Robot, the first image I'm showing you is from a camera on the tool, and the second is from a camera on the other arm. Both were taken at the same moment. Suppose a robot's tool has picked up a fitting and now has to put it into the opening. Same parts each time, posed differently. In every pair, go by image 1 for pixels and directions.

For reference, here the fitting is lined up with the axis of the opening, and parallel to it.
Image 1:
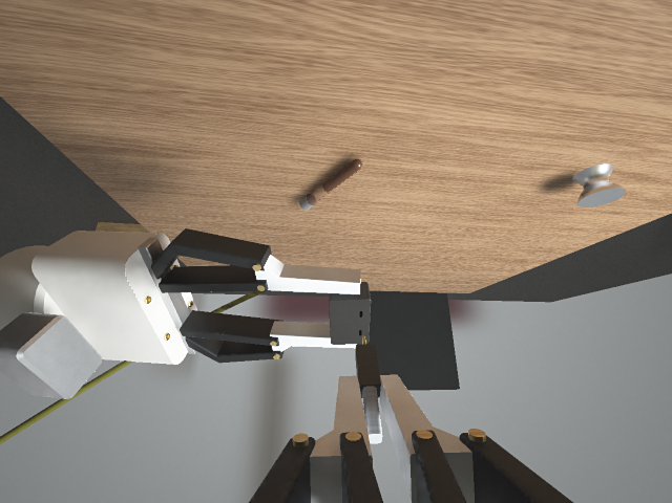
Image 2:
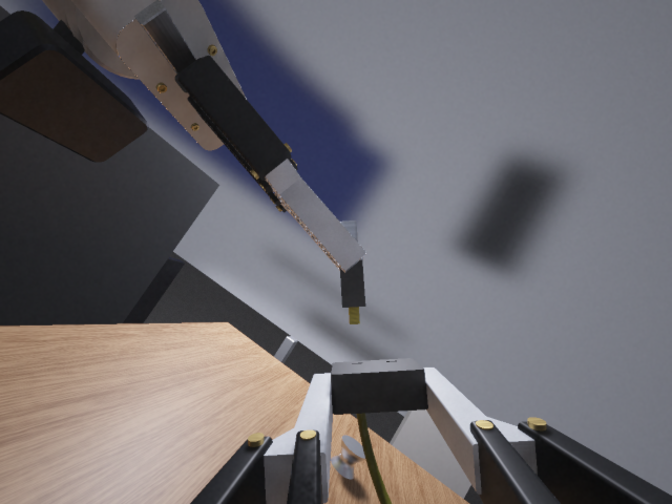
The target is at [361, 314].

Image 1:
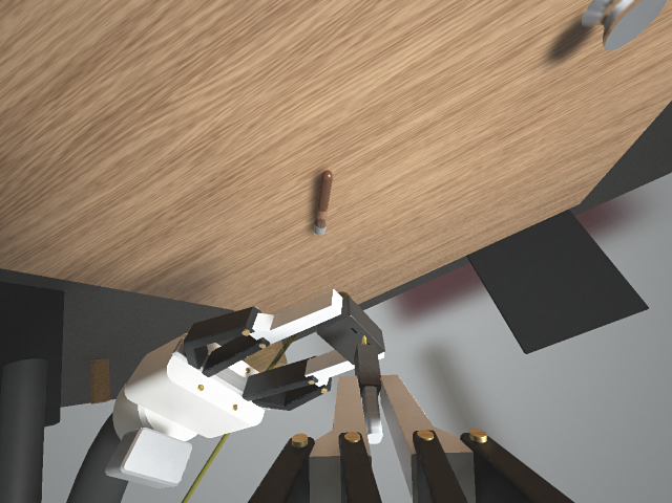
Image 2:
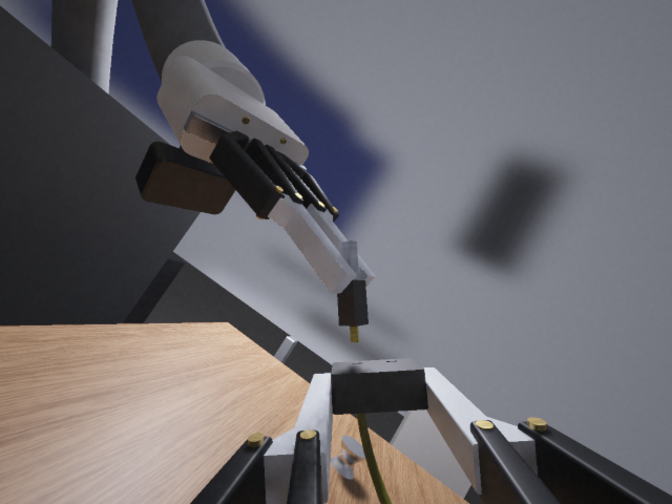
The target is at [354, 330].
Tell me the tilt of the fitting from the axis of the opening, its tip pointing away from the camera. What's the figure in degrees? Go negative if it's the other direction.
0

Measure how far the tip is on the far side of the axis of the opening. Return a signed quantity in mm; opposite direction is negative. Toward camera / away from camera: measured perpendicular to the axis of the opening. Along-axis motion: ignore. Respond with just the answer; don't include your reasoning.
-3.3

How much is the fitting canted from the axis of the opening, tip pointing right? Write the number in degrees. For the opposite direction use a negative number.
0

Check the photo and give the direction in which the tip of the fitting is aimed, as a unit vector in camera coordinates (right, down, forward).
[-0.01, -0.56, 0.83]

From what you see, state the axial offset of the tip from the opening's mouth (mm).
9.3 mm

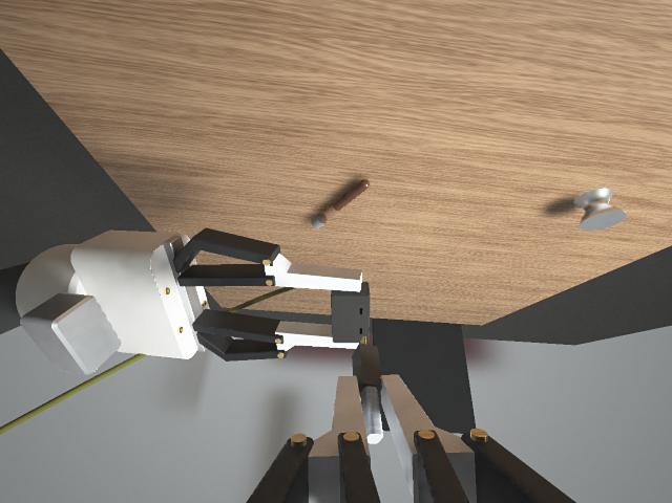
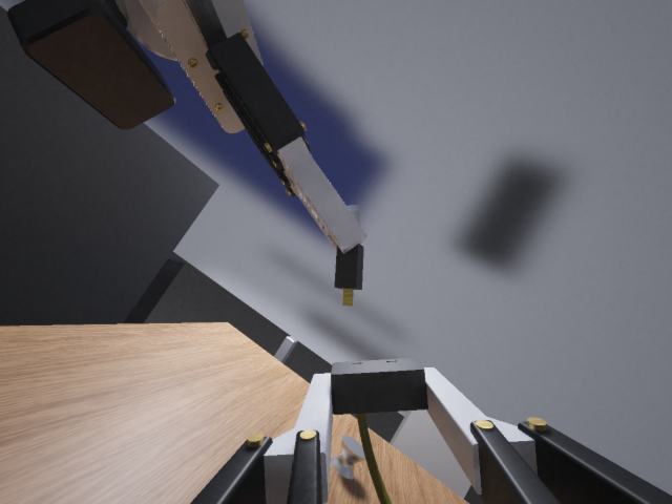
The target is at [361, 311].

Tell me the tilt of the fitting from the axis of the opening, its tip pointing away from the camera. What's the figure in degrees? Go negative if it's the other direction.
-7

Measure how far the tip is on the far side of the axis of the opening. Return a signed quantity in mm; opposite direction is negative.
-3.0

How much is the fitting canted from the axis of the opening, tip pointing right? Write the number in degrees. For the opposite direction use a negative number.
-3

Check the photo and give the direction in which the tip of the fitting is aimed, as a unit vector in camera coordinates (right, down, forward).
[-0.02, -0.56, 0.83]

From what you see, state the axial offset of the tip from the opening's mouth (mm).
28.1 mm

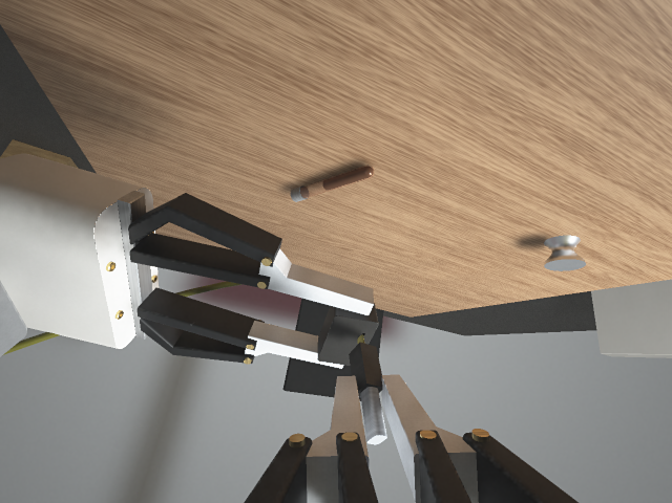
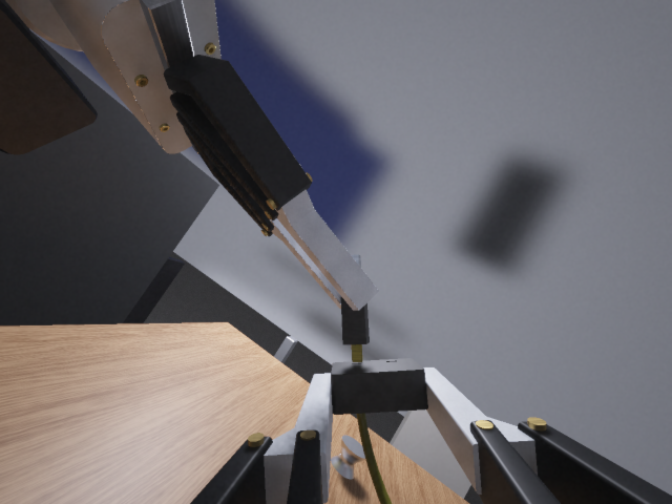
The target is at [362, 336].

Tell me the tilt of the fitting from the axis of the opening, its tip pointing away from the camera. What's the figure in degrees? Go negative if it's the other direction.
-2

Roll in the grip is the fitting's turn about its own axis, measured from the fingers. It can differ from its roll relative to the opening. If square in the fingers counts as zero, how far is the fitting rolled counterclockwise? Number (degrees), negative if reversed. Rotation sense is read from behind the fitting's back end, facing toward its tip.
-31

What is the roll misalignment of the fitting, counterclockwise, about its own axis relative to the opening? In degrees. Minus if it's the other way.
-13

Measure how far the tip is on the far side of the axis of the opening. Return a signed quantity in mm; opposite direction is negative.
-0.5

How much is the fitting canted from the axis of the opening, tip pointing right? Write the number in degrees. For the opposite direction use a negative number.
-2

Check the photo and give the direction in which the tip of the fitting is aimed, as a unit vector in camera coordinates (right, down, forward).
[-0.08, -0.60, 0.80]

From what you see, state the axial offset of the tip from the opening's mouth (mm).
1.0 mm

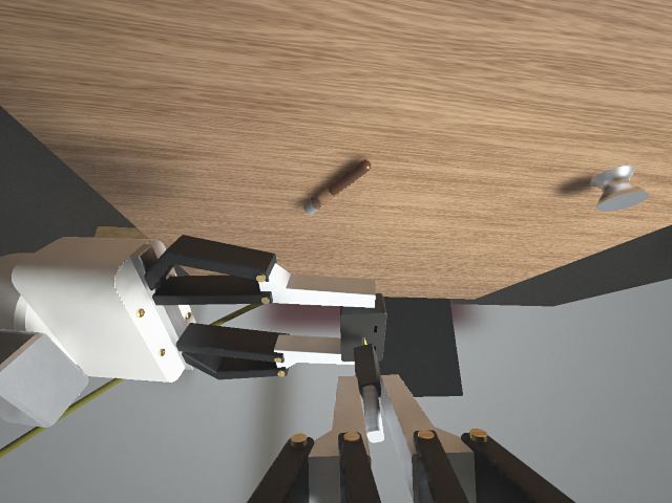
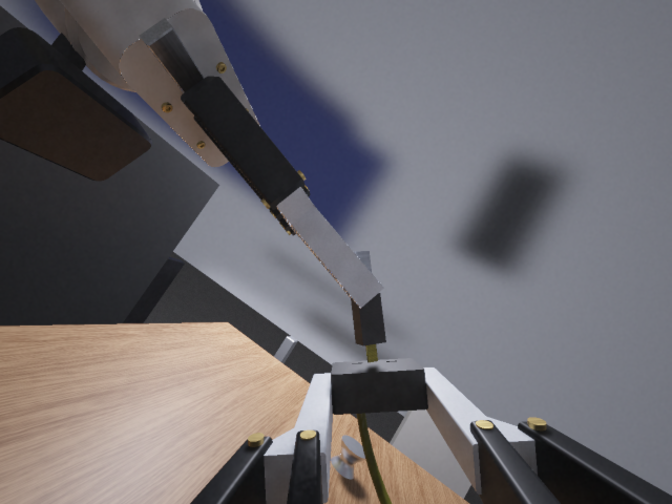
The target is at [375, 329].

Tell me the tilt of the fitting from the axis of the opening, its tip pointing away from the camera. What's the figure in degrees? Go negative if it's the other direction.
3

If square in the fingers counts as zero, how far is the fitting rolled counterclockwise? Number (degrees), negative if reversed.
18

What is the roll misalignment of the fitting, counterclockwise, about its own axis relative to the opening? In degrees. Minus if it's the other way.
18

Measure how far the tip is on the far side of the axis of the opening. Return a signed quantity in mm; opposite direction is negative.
6.3

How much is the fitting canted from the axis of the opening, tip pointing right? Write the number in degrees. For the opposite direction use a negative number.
0

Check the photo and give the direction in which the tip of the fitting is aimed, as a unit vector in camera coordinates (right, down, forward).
[-0.01, -0.52, 0.86]

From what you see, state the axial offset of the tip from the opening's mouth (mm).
1.6 mm

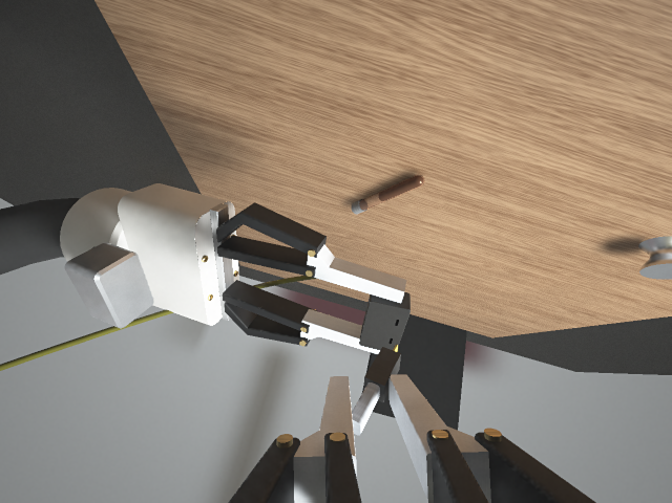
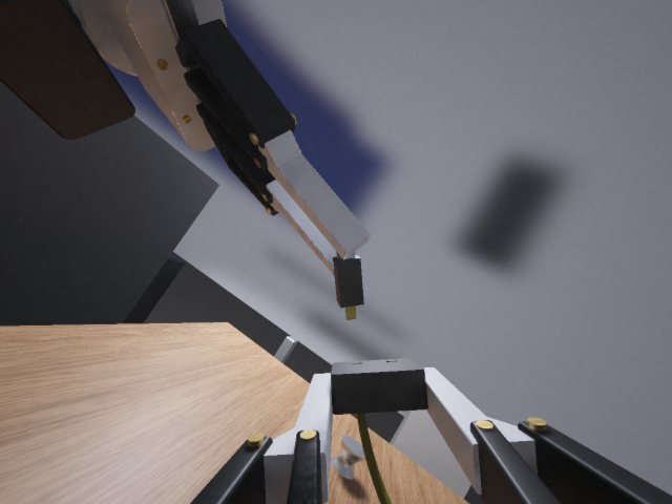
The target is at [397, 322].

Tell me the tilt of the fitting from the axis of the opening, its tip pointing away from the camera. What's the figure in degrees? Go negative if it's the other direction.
6

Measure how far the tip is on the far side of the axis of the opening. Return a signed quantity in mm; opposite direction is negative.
-1.4

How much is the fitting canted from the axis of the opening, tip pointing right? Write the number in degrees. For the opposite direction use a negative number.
18

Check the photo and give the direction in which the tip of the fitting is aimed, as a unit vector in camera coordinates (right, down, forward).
[0.49, -0.39, 0.78]

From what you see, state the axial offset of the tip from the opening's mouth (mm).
21.4 mm
